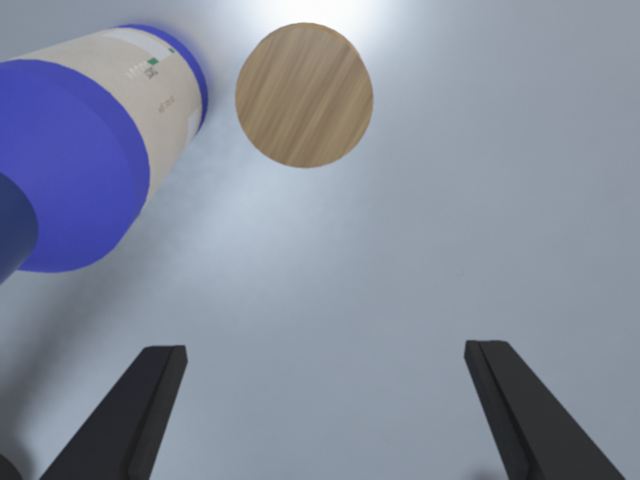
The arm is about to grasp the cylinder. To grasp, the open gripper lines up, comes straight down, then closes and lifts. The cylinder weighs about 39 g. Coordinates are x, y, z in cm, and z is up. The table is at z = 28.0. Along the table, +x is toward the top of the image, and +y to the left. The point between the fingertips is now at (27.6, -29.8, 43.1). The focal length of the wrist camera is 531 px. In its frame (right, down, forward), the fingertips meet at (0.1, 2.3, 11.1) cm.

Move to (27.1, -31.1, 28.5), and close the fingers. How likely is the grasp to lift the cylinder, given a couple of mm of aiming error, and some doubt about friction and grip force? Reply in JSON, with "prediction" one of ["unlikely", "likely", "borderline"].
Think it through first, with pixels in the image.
Open fingertips: (287, 153) and (413, 150)
Their height above the table: 0.5 cm
Way in: a finger hits the cylinder at (283, 164).
Answer: {"prediction": "unlikely"}
